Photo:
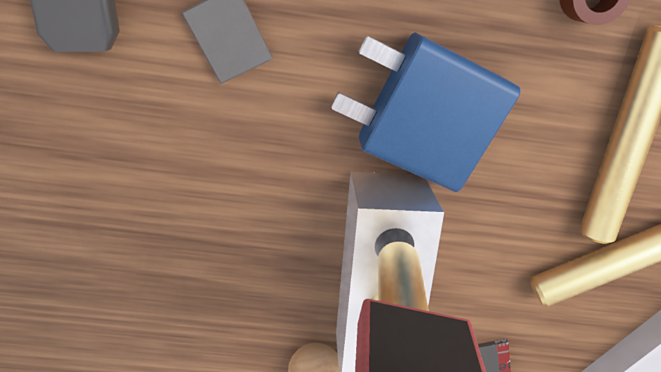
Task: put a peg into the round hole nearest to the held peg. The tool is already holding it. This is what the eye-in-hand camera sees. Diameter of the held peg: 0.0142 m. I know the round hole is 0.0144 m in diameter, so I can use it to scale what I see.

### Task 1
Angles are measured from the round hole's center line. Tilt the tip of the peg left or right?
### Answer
Left
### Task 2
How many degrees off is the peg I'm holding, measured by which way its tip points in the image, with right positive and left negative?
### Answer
5°
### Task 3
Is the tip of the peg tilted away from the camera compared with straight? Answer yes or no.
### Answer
yes
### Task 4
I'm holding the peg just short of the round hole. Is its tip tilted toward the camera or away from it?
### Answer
Away from the camera.
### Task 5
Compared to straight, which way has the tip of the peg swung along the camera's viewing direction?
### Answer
Away from the camera
